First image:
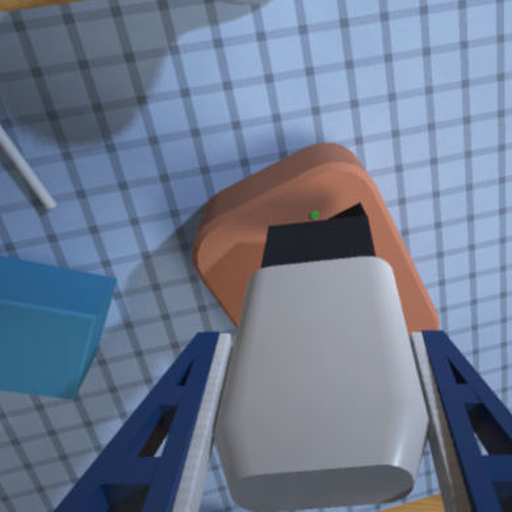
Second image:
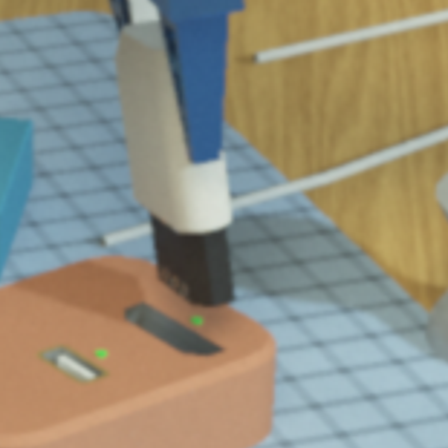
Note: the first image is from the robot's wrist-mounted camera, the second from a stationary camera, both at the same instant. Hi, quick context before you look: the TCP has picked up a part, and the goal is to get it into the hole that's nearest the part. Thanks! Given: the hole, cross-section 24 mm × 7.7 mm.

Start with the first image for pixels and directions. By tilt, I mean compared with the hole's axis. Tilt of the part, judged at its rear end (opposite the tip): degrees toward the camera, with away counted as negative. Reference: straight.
-5°

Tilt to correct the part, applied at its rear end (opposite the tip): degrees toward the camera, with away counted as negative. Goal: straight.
5°

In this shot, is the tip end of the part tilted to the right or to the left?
It's tilted to the right.

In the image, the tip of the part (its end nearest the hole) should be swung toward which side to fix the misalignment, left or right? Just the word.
left

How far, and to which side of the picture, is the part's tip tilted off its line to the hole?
10° to the right

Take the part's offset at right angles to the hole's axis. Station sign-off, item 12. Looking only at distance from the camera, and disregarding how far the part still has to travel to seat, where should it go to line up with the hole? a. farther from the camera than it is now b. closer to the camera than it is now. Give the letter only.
a

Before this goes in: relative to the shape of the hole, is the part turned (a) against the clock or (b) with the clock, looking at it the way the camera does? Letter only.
b

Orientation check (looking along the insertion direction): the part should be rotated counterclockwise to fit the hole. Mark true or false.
True

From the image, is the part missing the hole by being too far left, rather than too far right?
Yes
